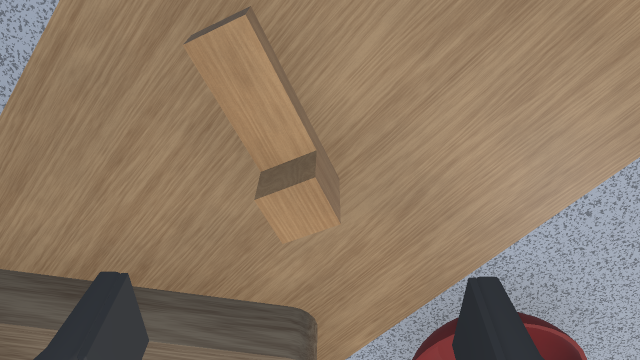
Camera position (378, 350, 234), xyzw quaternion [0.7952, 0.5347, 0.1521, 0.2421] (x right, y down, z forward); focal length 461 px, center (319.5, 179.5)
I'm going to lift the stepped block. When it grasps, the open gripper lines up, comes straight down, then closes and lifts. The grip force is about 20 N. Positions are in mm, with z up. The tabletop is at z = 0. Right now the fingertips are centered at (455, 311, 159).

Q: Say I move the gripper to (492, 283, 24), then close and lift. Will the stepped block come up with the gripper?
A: Yes

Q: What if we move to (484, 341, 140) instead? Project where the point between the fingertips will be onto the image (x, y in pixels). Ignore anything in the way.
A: (438, 297)

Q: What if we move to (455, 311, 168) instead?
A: (296, 340)
